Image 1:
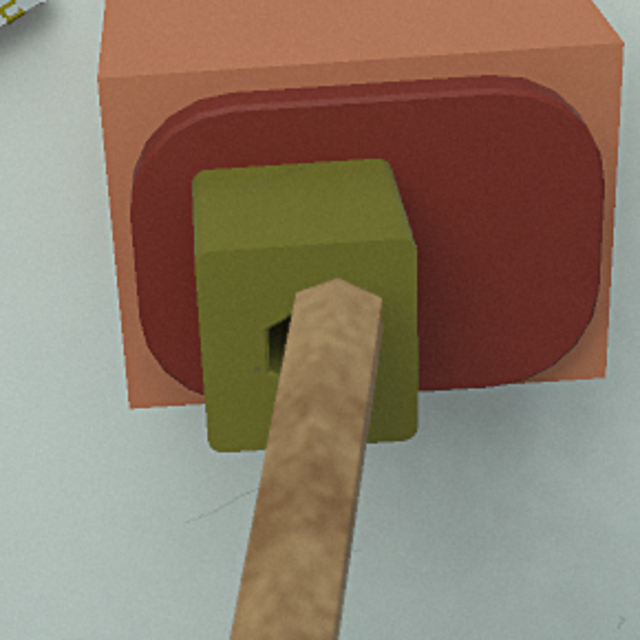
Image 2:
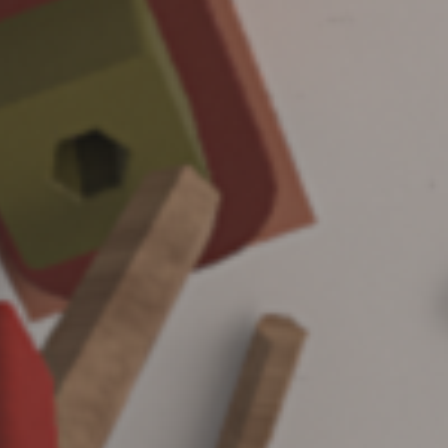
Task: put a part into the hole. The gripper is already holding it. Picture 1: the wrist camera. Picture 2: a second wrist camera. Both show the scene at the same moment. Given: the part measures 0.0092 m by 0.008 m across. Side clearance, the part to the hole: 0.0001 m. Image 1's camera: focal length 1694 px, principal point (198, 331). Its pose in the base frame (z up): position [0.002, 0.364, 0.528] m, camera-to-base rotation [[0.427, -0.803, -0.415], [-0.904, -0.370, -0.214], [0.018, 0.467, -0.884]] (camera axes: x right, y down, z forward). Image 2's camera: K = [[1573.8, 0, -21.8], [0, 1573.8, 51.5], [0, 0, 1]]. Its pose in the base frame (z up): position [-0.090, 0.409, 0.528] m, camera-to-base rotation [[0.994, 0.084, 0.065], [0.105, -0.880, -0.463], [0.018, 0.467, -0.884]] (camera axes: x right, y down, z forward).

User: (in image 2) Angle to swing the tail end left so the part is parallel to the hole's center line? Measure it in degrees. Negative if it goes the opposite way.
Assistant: -21
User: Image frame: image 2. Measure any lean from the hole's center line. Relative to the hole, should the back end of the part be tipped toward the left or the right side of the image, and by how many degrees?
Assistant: Toward the right side, 21 degrees
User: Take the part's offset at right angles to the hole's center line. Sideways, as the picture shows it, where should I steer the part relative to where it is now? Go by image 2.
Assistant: Further left
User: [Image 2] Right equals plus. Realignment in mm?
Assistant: -9 mm
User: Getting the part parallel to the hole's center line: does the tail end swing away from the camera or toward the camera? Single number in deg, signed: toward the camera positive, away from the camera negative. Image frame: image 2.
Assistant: -9
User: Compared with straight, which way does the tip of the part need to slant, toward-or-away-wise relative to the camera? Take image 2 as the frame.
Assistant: Toward the camera
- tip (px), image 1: (339, 312)
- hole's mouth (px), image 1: (309, 349)
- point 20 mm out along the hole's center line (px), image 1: (326, 454)
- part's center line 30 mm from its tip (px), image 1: (295, 575)
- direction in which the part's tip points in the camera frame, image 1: [0.18, -0.72, 0.67]
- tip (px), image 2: (179, 201)
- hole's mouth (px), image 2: (89, 166)
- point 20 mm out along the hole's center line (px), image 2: (105, 271)
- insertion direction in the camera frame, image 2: [-0.02, -0.47, 0.88]
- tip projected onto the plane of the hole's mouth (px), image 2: (168, 156)
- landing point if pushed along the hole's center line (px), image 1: (331, 270)
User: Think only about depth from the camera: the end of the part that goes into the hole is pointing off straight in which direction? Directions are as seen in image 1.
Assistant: Toward the camera
